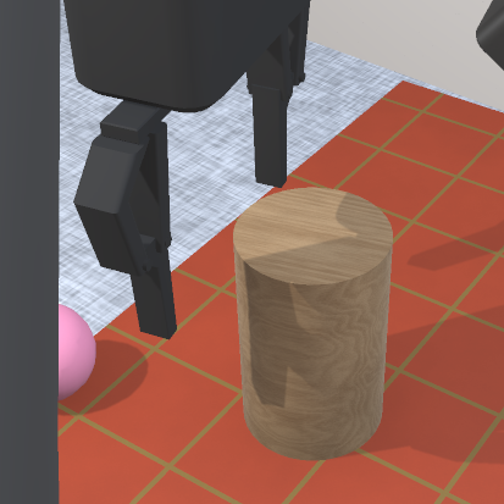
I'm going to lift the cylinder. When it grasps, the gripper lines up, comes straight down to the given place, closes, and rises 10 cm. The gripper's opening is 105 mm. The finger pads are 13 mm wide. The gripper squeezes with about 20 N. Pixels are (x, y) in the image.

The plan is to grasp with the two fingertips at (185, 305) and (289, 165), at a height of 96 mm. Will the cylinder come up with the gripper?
No
